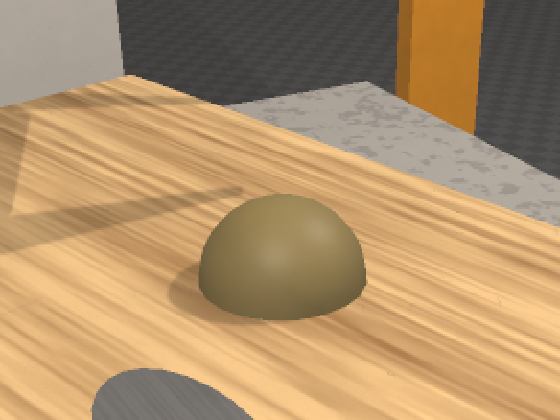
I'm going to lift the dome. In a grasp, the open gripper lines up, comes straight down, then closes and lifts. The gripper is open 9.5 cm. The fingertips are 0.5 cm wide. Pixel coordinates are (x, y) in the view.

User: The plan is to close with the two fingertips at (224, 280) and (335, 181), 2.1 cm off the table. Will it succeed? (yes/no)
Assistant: no
